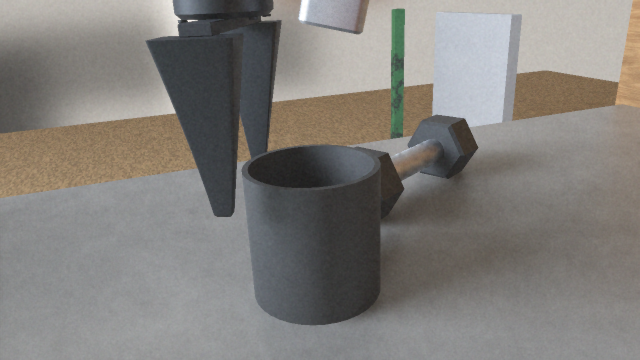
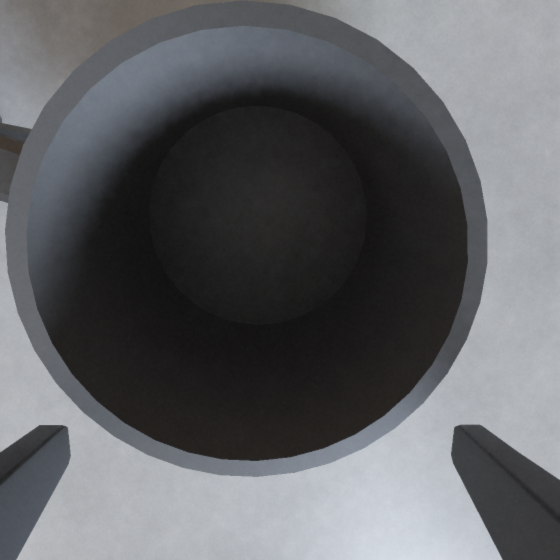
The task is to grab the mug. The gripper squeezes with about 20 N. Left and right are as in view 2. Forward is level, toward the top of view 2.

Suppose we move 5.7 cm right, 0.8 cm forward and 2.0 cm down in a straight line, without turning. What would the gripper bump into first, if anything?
The mug
